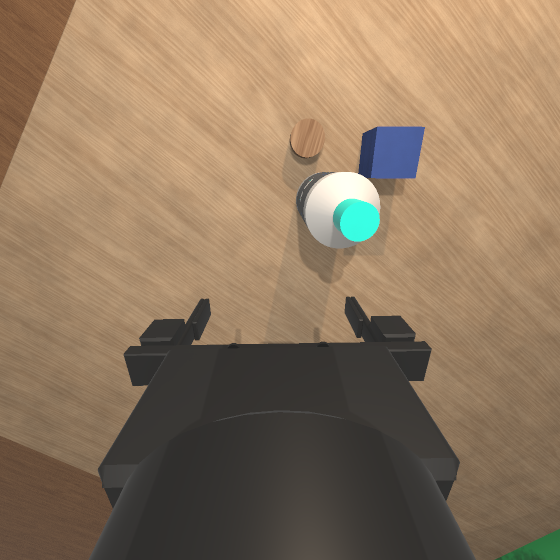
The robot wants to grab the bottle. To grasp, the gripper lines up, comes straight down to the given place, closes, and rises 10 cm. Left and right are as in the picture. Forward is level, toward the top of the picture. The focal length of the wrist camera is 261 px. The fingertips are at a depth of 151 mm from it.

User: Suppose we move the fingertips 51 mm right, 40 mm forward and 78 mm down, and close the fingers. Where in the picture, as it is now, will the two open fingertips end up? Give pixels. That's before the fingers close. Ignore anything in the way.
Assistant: (291, 216) and (389, 215)

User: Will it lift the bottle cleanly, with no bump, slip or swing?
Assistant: Yes

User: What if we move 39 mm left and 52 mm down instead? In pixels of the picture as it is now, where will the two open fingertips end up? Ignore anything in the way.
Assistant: (174, 274) and (276, 273)

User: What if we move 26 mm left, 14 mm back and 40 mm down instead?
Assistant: (190, 297) and (295, 296)

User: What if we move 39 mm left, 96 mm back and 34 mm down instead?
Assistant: (184, 389) and (277, 387)

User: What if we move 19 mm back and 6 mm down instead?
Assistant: (215, 329) and (339, 327)
